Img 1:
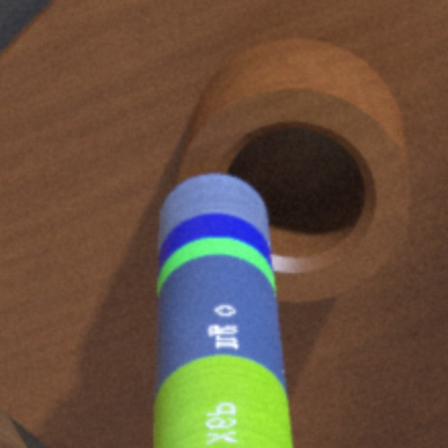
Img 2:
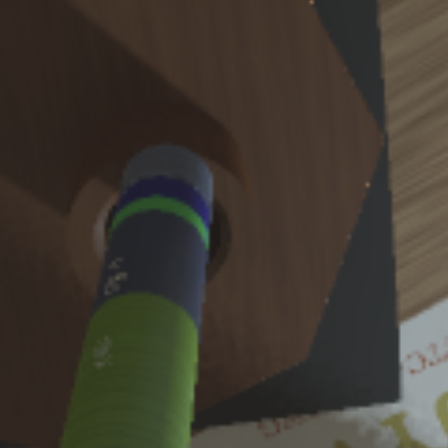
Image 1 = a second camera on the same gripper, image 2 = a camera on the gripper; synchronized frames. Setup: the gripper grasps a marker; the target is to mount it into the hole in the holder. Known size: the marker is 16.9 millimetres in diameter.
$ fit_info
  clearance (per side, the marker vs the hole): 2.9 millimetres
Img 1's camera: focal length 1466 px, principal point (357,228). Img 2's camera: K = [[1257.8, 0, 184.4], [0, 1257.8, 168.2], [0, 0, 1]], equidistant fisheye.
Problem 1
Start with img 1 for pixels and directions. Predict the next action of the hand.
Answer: Swing the marker's back end 6° left and 4° toward the camera, pivoting on its leading end. Move the marker 12.2 mm right and 4.0 mm toward the camera. Then push it straight in.
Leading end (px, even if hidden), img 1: (213,219)
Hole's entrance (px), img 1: (293,198)
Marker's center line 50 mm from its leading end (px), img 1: (221,403)
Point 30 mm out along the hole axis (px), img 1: (288,282)
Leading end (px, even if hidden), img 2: (167,183)
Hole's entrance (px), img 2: (162,238)
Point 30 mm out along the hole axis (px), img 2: (166,315)
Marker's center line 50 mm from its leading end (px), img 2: (143,334)
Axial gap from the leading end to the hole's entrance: 2.8 mm
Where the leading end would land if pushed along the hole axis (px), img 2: (167,177)
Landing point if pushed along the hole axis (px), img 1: (214,211)

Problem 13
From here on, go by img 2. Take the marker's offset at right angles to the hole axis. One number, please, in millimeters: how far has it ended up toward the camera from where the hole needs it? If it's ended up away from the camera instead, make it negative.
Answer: +12.8 mm

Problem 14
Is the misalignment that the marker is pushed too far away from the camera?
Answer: No

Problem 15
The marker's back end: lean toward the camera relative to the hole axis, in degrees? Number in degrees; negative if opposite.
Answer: -4

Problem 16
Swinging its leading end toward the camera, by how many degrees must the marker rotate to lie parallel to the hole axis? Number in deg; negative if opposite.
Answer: -4
